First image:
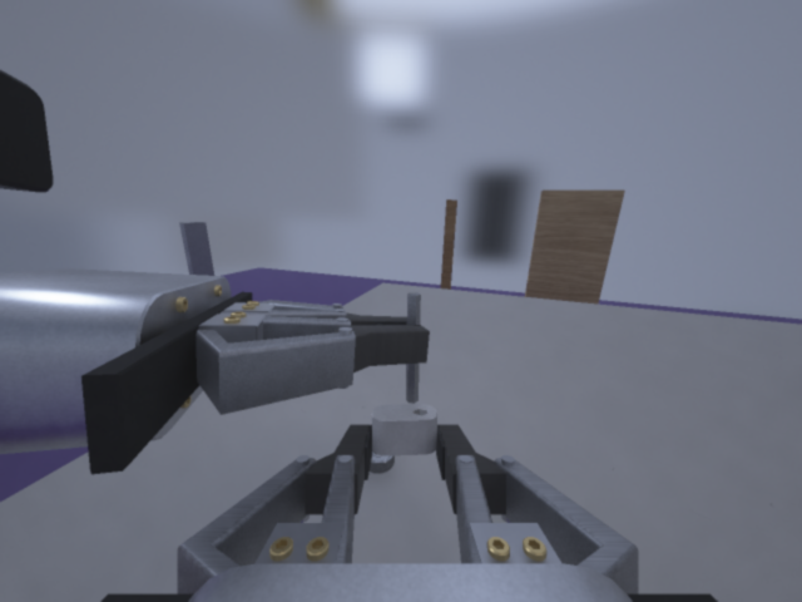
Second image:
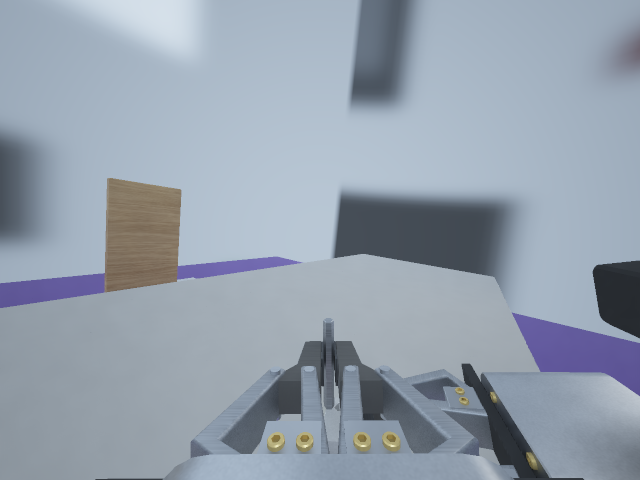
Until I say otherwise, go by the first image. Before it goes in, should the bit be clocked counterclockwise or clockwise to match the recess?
clockwise

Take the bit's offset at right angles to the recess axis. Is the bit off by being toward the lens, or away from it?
Away from the lens, 6 mm.

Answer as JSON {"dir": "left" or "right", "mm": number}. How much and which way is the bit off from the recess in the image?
{"dir": "left", "mm": 4}

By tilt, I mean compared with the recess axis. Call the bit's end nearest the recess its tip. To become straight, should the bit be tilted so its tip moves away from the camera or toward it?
It should be tilted so its tip moves toward the camera.

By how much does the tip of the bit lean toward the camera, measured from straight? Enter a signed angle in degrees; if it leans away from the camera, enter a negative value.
-7°

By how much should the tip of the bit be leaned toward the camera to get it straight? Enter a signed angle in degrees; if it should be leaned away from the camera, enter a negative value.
7°
